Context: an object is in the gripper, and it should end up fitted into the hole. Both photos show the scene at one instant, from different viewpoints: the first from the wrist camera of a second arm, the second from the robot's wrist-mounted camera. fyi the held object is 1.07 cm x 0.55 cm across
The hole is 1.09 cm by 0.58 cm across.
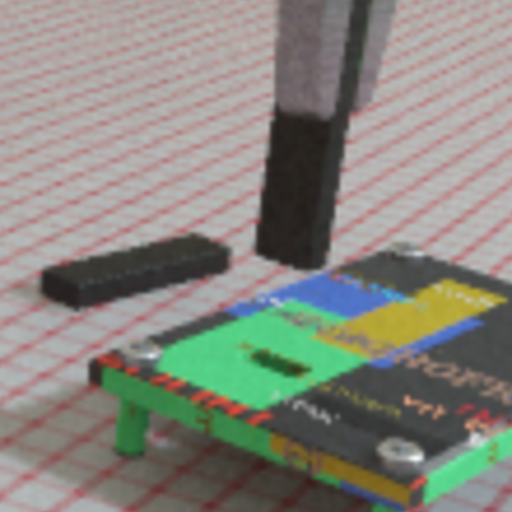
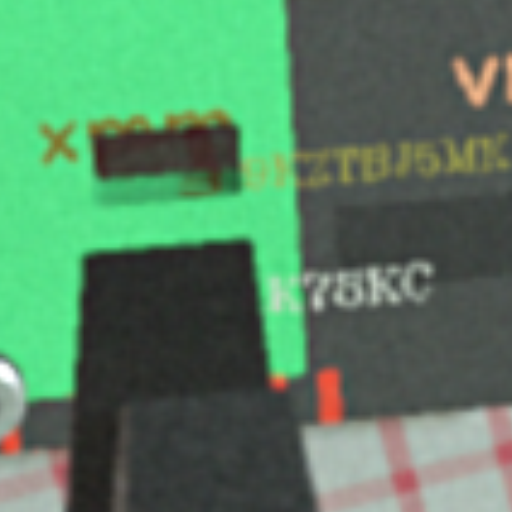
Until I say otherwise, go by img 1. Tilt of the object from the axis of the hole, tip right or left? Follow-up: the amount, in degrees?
0°
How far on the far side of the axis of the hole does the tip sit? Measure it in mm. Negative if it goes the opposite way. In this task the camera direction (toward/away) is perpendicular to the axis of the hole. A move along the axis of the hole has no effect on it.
0.0
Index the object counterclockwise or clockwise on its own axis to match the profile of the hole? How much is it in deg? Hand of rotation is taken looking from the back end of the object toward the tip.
0°
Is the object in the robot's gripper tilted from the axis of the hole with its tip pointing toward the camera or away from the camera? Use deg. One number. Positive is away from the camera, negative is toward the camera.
0
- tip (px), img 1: (289, 261)
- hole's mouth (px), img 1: (275, 363)
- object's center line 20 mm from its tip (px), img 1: (307, 136)
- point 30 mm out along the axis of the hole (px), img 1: (300, 181)
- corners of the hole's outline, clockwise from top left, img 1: (236, 357), (257, 348), (313, 370), (293, 379)
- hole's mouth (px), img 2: (166, 165)
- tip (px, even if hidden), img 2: (170, 281)
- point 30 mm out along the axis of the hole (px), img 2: (172, 396)
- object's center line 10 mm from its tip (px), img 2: (173, 366)
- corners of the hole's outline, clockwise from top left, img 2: (86, 133), (240, 120), (245, 196), (92, 209)
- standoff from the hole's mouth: 17.0 mm
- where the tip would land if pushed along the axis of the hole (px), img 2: (166, 164)
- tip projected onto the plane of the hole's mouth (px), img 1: (275, 363)
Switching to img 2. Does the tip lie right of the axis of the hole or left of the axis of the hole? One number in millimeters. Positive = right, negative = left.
0.0
